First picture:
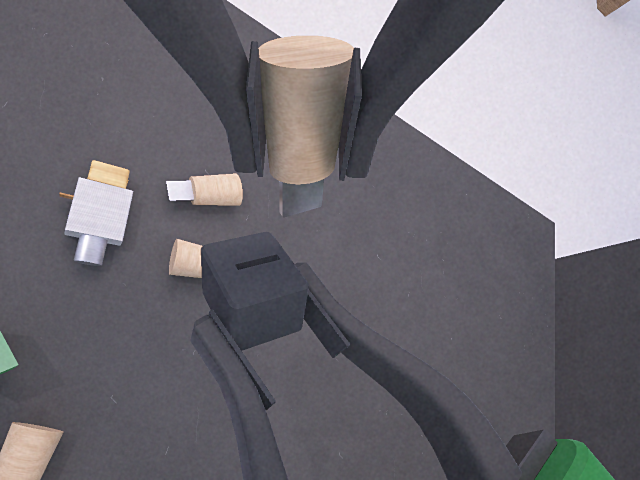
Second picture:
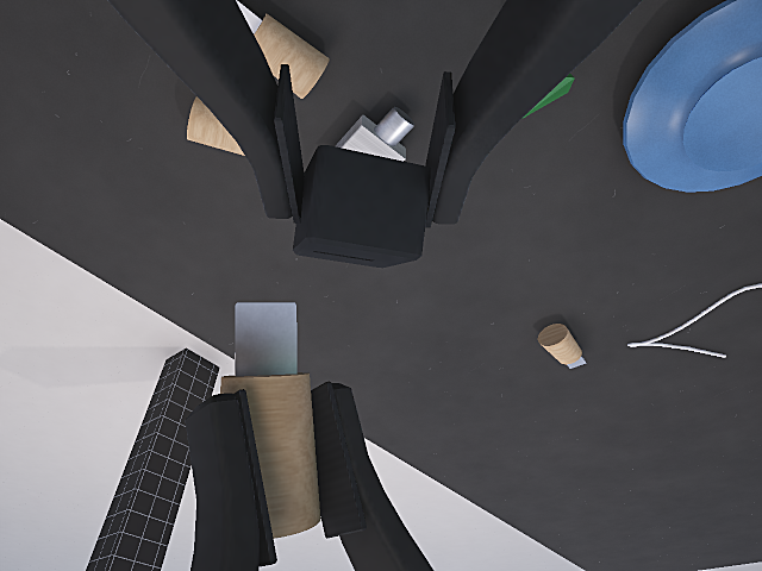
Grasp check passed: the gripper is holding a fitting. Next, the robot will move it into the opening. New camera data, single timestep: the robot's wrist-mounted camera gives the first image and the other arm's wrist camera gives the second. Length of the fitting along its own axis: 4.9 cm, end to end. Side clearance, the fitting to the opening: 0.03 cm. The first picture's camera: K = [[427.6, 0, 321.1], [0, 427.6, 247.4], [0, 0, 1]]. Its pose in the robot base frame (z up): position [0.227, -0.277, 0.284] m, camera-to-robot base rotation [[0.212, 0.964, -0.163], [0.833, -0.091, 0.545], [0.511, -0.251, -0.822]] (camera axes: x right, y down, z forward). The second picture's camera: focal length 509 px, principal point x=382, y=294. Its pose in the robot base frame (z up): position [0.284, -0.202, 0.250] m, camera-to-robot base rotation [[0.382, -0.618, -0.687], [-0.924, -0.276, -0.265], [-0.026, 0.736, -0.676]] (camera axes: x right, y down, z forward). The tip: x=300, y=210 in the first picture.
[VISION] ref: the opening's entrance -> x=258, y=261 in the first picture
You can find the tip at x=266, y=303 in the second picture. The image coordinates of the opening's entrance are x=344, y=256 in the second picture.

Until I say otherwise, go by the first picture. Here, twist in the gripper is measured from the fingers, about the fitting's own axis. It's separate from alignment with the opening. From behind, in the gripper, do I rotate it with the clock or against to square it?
with

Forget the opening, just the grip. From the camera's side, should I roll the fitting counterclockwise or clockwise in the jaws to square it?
clockwise

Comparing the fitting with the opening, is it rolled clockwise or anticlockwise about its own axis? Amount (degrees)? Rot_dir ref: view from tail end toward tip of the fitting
clockwise, 1 degree

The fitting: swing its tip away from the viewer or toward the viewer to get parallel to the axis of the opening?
toward

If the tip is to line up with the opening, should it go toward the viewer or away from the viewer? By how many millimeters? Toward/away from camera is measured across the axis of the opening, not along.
toward, 12 mm

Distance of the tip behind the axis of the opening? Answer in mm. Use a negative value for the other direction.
12

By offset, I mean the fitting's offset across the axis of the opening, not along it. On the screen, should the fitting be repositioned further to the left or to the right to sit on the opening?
It should be repositioned further to the left.

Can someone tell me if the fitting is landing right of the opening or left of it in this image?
It's landing right of it.

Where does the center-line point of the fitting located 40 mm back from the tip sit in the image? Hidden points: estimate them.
x=305, y=87

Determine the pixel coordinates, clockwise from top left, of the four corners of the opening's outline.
x=234, y=264, x=277, y=254, x=280, y=259, x=237, y=270

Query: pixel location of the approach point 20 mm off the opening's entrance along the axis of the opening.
x=261, y=207

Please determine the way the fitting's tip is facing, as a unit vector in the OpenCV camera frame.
[-0.06, 0.70, 0.72]

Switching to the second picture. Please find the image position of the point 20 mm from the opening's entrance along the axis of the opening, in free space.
x=332, y=342

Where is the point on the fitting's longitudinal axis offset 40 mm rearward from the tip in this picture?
x=266, y=483

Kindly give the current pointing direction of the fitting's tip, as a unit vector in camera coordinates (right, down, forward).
[-0.03, -1.00, 0.09]

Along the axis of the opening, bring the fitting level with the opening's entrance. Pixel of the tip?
x=273, y=247

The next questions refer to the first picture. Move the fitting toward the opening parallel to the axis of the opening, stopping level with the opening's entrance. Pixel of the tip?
x=296, y=242

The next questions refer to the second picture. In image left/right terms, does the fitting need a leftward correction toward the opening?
No

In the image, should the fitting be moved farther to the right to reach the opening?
Yes
